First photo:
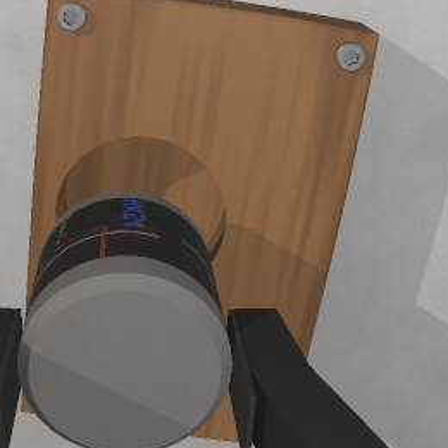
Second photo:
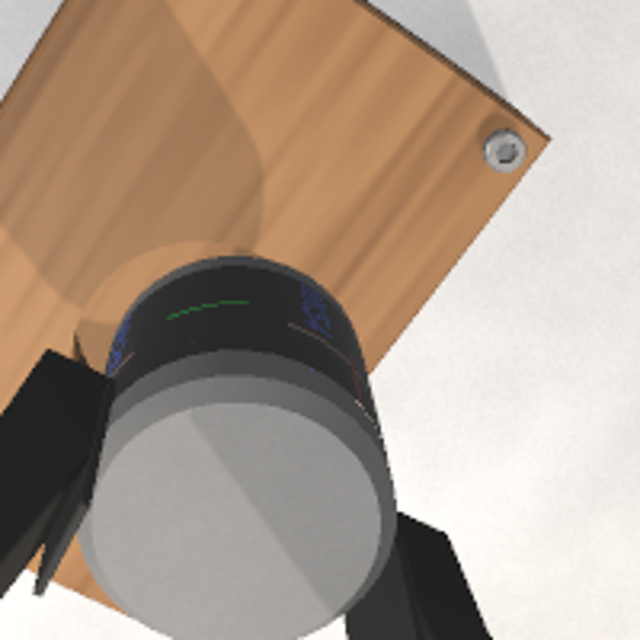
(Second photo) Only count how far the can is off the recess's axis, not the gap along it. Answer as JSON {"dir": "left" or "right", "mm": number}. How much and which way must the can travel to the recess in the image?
{"dir": "left", "mm": 5.1}
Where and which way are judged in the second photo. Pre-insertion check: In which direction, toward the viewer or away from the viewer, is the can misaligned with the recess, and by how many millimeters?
Toward the viewer, 3.6 mm
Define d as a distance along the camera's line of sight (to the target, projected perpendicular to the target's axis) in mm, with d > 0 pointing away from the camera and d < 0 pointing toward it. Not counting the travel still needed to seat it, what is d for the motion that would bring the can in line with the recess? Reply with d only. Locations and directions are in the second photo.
3.6
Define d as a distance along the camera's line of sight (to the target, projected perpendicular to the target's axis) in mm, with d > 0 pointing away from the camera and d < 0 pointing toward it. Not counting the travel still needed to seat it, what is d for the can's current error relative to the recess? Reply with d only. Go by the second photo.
-3.6
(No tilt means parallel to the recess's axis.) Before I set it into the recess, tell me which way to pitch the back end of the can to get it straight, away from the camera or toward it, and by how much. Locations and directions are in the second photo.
Away from the camera by 3°
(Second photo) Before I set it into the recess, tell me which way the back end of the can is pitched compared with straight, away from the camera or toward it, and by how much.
Toward the camera by 3°
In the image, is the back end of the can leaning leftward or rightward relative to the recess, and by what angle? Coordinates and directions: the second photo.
Leftward, 4°
